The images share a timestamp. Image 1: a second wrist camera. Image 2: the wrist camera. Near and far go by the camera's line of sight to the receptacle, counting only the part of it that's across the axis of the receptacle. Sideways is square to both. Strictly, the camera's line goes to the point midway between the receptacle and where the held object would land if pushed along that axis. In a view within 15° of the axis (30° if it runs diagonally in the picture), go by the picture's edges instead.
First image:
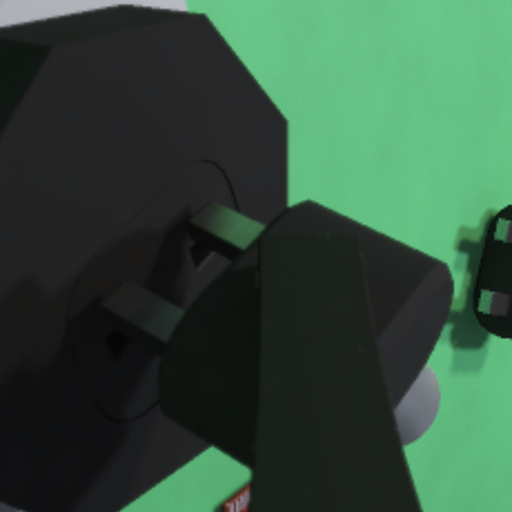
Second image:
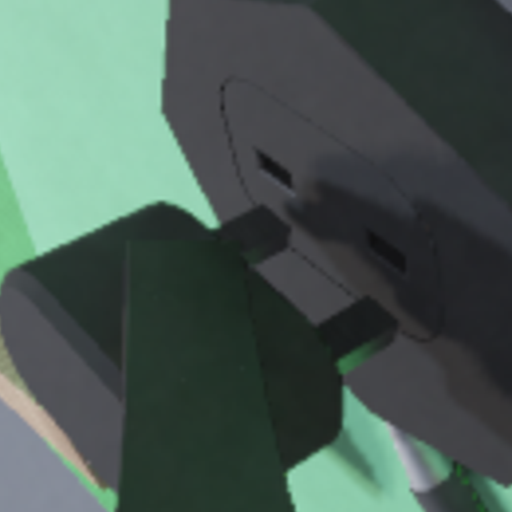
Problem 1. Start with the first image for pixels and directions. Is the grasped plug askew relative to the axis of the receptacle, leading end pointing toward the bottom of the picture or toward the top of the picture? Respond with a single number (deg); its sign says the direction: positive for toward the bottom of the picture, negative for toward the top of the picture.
-9
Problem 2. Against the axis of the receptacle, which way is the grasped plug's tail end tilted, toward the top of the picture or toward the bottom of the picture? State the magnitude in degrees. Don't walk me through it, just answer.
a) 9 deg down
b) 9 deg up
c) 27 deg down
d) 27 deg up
a
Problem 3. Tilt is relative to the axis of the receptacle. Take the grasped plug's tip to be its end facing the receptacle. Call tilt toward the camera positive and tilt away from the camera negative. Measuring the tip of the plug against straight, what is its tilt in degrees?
+12°
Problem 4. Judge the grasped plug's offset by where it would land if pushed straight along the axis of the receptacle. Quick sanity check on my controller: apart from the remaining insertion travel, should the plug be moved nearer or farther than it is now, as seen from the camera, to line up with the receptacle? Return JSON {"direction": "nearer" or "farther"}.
{"direction": "farther"}
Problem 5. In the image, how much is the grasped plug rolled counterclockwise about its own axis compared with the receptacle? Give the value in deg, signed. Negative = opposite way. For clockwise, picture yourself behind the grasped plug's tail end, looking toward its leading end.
-5
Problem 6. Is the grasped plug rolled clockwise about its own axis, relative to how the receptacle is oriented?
Yes
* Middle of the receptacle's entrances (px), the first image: (167, 289)
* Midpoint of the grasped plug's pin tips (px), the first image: (156, 256)
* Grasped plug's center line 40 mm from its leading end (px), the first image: (379, 376)
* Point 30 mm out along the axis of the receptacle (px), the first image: (318, 341)
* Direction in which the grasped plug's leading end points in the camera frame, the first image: [-0.81, -0.37, 0.45]
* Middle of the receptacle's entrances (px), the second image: (327, 210)
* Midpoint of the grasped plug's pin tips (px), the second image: (329, 269)
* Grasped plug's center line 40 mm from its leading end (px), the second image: (92, 399)
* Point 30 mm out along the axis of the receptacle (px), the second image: (155, 344)
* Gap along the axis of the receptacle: 2.4 mm
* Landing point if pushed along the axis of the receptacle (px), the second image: (341, 259)
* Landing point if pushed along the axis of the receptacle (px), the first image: (145, 253)
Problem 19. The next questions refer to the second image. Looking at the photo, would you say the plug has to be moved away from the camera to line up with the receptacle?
No
